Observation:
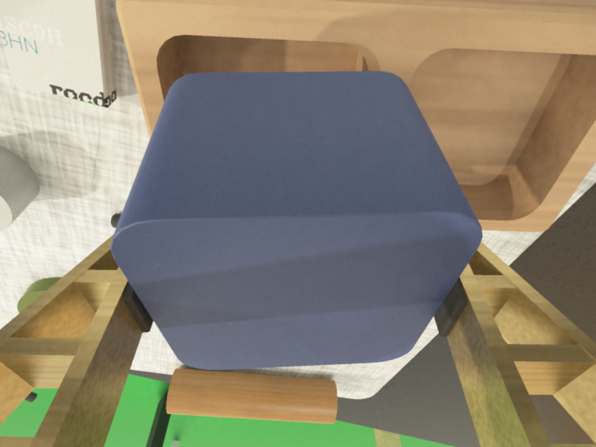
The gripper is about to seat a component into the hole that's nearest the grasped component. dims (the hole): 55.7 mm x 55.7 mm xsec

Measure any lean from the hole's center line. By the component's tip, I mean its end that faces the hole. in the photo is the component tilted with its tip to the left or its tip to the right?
left
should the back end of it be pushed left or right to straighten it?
left
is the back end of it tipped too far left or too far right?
right
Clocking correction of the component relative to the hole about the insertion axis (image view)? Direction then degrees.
CW 2 deg
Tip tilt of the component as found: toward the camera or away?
As found, the tip is tilted 6° toward the camera.
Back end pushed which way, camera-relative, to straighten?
Toward the camera.
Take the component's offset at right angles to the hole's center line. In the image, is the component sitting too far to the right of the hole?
Yes
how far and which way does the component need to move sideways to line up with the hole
8 mm left
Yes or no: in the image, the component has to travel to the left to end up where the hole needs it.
Yes
